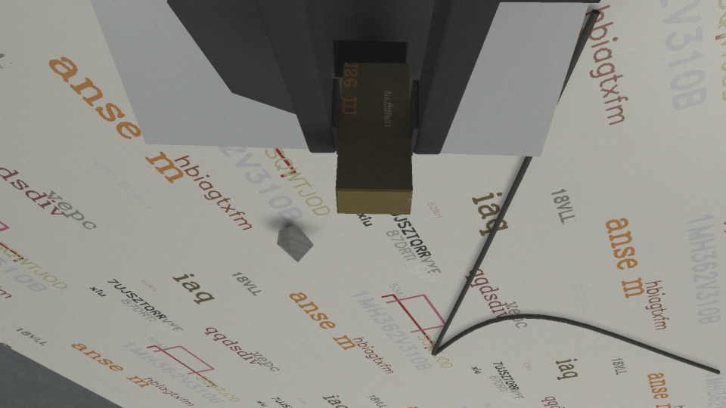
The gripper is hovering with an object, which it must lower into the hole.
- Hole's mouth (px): [369, 60]
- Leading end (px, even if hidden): [375, 75]
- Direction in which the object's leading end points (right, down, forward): [0.02, -0.80, 0.60]
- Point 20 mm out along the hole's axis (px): [366, 108]
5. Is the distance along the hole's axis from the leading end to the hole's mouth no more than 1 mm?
No
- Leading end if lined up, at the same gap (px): [369, 67]
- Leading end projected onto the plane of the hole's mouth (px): [376, 67]
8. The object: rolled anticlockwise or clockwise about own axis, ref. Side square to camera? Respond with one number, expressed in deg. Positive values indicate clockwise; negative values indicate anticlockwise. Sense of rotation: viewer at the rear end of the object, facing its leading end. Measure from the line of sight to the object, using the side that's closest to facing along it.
0.0
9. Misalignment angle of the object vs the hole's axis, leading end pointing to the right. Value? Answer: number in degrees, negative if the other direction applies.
-1.6
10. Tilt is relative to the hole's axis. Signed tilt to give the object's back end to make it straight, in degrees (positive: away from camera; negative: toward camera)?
-4.3°
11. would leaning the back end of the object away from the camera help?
no
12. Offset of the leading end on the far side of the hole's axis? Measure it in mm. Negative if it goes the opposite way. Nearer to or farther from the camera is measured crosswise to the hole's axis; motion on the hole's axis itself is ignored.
2.4
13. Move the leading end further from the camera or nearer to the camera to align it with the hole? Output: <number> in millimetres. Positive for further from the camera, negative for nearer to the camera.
-2.4
